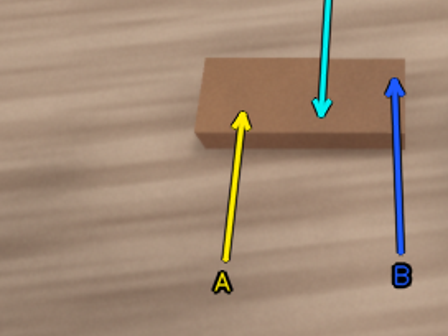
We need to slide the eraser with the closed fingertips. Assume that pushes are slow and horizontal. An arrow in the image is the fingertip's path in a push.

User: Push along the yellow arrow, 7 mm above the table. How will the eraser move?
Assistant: It slides, and turns clockwise by about 15° (seen from above).
